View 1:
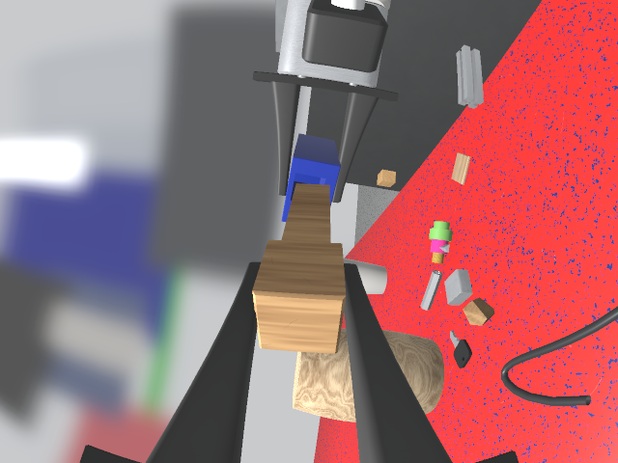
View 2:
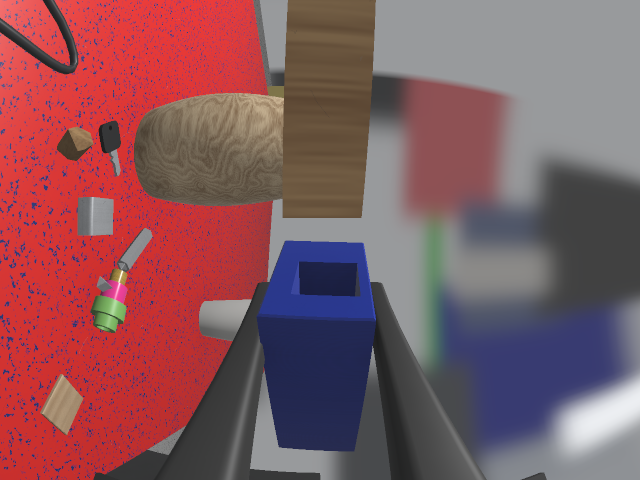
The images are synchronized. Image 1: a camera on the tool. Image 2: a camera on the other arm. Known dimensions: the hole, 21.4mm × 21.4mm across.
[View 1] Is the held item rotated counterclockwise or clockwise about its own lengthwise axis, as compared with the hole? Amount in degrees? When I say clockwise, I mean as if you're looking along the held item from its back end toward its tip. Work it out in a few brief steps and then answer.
Across its tip, its midline runs from (296, 198) to (328, 200)
Matched to the hole, that would run from (296, 196) to (328, 202)
So it's rolled about 10° counterclockwise
Final answer: 10 degrees counterclockwise
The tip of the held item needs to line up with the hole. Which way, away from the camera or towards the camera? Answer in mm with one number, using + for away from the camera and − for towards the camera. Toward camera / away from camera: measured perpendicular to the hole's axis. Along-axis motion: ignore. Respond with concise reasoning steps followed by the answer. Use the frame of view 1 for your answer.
View 1: tip at (312, 199), hole at (307, 189)
View 2: tip at (318, 205), hole at (326, 277)
Let g be the gap along the axis, d the offset away from view 1's camera, and s the offset to the right in view 1
s ≈ 3.4 mm
In view 1 it looks 5.9 mm out along the axis: 0.38 g + 0.92 d - 0.02 s = 5.9
In view 2 it looks 20.3 mm out along the axis: 0.86 g + 0.51 d - 0.06 s = 20.3
Solving: g = 26.5 mm, d = -4.5 mm
Final answer: 4.5
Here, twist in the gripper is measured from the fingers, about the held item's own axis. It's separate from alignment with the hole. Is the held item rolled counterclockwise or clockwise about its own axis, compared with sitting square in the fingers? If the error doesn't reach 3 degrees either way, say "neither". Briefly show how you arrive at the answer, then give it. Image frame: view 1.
Across its tip, its midline runs from (296, 198) to (328, 200)
Square in the fingers, that would run from (296, 198) to (328, 200)
So it's rolled about 0°
Final answer: neither
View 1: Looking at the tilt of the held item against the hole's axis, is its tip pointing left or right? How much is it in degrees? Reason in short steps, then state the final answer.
Tip at (312, 199)
50 mm back along its center line: (307, 241)
If it were straight, that would be at (311, 242)
The difference has a component of 3.5 px left
At about 2.11 px/mm, that's 3.5 / 2.11 = 1.7 mm
Its back end leans asin(1.7 / 50) = 2° that way, so its tip points right
Final answer: 2 degrees right
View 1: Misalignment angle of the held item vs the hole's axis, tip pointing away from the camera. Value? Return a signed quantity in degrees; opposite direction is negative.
1
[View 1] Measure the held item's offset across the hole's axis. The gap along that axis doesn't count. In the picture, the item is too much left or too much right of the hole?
Too much right
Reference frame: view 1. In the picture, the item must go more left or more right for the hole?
More left
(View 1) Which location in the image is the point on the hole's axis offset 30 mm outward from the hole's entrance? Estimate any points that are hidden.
(306, 208)
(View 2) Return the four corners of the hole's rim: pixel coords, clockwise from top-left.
(298, 261), (357, 263), (360, 296), (290, 294)
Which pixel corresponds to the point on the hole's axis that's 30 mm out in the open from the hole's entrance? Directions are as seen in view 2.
(328, 189)
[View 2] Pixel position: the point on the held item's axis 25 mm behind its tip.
(322, 116)
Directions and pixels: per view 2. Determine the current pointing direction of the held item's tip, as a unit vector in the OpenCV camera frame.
[-0.04, 0.91, 0.42]
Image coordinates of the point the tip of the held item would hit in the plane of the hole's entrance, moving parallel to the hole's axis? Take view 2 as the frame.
(318, 285)
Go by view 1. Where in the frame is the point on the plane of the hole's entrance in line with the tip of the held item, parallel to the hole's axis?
(312, 183)
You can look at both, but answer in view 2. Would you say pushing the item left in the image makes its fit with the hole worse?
Yes
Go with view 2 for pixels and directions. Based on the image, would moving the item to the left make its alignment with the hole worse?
Yes
